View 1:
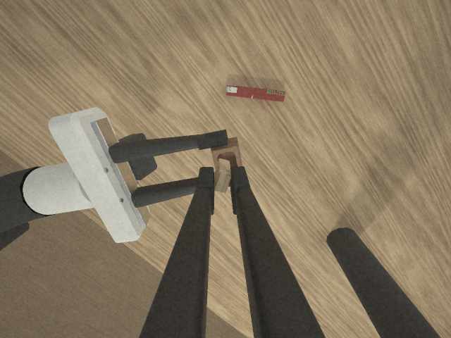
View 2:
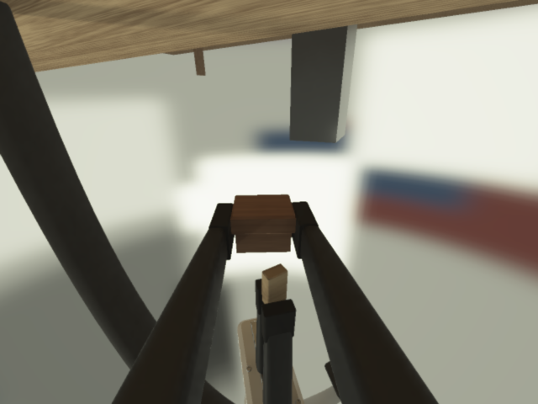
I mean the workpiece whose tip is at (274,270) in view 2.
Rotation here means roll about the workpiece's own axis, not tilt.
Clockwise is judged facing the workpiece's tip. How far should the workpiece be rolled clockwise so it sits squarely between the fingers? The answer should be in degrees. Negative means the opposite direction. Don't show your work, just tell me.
17
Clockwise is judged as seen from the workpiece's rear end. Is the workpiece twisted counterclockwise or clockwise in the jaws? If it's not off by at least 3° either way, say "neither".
clockwise
